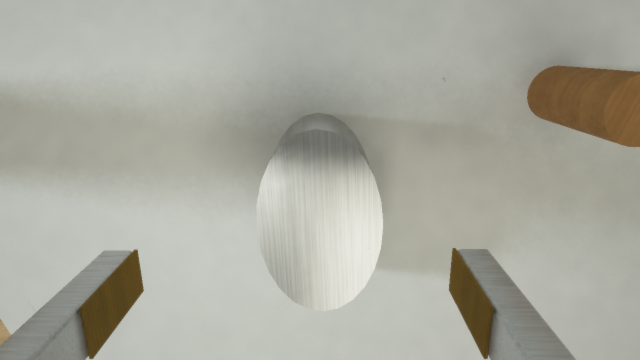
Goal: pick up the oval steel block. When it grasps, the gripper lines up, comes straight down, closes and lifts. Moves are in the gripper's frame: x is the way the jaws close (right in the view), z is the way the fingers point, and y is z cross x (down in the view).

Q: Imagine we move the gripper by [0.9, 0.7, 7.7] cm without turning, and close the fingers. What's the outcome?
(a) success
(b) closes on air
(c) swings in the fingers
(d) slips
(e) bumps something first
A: a
